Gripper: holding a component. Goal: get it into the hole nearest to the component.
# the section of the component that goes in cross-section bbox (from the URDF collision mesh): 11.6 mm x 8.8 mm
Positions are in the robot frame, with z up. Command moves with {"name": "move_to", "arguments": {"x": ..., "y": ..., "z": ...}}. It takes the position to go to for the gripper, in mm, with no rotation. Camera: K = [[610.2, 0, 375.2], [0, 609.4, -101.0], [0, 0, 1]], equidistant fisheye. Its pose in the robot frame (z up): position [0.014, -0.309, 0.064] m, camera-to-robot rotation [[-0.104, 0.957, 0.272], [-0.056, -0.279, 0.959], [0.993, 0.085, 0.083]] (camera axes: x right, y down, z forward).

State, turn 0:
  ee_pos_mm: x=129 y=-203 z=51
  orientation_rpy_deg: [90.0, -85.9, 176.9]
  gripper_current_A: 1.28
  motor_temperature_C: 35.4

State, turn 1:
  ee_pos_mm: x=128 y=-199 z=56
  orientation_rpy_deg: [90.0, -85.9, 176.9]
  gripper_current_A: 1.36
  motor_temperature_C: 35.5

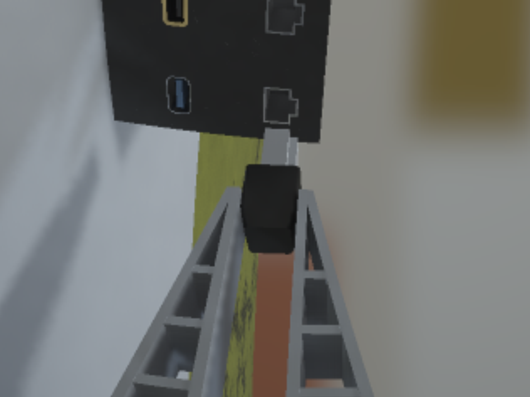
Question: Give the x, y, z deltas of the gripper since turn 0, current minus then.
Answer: x=-1 y=4 z=5

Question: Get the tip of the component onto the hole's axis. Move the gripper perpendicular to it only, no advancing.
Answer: {"name": "move_to", "arguments": {"x": 127, "y": -199, "z": 54}}
